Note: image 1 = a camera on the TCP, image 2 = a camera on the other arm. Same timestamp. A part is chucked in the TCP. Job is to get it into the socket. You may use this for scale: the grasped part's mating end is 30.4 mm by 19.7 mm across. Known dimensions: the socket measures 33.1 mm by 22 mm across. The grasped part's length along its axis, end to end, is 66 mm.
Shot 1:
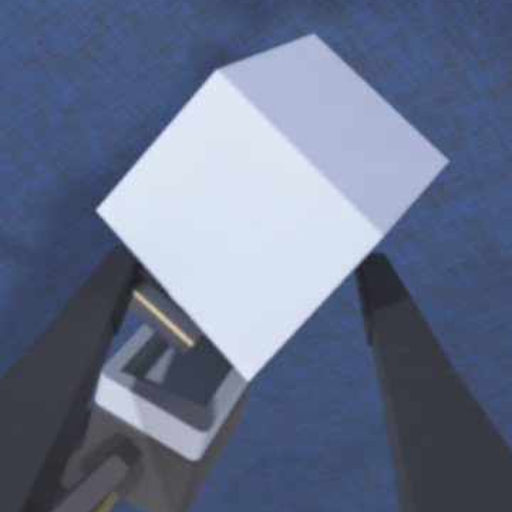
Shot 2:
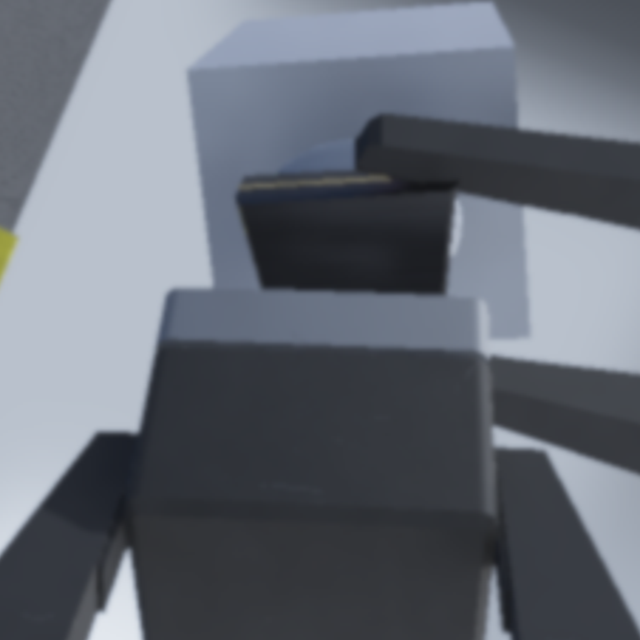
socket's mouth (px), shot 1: (190, 353)
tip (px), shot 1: (180, 301)
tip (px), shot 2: (350, 262)
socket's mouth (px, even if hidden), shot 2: (325, 374)
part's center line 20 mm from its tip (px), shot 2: (360, 213)
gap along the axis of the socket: 0.015 m
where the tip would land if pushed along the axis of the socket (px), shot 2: (345, 344)
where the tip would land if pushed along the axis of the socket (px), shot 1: (166, 348)
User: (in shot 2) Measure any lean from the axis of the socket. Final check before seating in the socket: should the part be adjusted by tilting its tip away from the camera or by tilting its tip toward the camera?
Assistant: It should be adjusted by tilting its tip 20° away from the camera.
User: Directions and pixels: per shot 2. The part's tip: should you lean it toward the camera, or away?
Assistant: away
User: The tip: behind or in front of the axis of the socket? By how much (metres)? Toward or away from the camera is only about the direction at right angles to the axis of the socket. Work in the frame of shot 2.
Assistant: in front, 0.006 m
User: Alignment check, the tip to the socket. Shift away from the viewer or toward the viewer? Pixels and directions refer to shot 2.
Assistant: away
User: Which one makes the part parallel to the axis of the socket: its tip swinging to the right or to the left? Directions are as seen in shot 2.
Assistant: right
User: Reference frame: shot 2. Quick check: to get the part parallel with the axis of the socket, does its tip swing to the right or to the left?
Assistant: right
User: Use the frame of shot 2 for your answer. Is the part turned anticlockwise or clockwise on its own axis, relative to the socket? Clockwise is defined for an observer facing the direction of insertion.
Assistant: clockwise
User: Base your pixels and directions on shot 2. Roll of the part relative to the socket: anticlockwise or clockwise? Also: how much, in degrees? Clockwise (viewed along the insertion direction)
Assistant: clockwise, 7°
